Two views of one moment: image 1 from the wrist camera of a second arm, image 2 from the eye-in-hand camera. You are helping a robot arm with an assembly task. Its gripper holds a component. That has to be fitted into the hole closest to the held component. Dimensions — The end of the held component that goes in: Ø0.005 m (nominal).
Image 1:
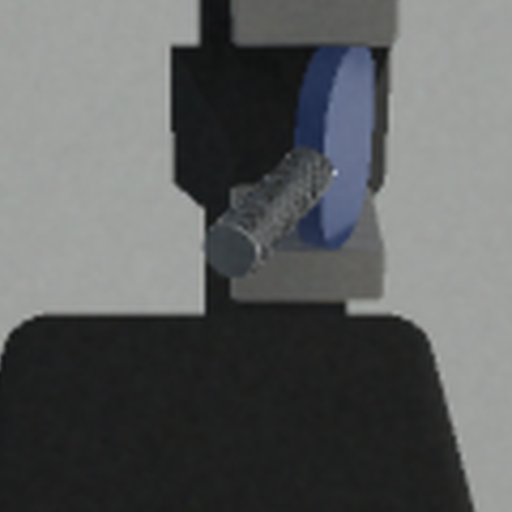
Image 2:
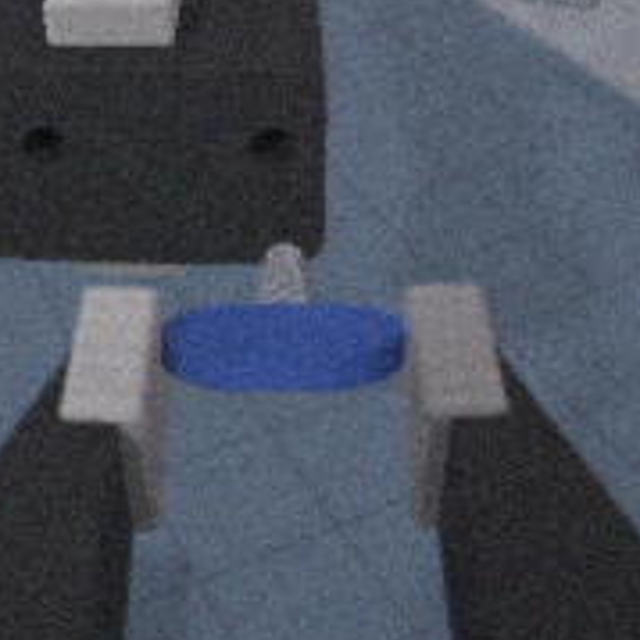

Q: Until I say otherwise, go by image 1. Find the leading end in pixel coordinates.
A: [229, 252]
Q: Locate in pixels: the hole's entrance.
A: [274, 392]
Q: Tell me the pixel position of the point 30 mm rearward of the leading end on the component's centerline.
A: [351, 127]
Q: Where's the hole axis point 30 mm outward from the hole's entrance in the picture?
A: [261, 204]
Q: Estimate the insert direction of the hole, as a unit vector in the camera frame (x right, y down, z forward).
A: [0.00, 0.38, -0.92]
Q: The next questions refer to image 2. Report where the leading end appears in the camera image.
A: [285, 265]
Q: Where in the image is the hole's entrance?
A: [272, 147]
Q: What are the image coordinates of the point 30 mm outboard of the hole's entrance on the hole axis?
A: [272, 319]
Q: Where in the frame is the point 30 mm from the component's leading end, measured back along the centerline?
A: [282, 366]
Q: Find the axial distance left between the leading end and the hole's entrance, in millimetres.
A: 18 mm
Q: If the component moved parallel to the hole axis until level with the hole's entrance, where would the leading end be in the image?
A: [283, 166]
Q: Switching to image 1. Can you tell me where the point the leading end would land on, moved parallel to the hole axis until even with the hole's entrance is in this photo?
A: [231, 376]
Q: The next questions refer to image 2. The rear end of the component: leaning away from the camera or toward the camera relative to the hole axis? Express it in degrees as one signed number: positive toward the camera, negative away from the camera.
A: 24
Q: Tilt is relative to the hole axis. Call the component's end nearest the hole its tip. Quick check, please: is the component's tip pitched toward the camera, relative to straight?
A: No
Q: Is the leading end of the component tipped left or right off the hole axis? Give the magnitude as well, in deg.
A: Right, 1°
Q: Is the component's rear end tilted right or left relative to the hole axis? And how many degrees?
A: Left, 1°
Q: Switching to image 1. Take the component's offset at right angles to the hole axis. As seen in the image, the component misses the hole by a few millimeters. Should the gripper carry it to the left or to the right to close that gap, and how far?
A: To the right, 3 mm
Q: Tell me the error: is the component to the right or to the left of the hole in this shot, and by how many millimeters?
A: To the left, 3 millimeters
